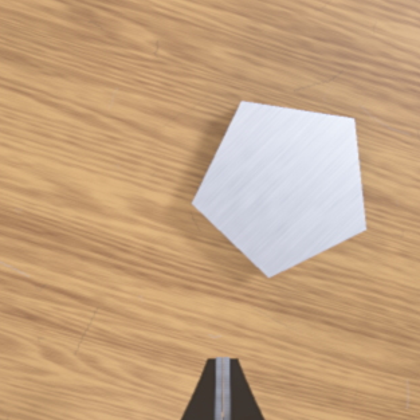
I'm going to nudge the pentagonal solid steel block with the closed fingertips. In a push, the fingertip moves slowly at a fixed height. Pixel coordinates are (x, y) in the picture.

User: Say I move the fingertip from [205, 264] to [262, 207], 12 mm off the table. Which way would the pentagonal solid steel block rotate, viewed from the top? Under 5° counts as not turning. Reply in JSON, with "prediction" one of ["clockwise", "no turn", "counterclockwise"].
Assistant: {"prediction": "no turn"}
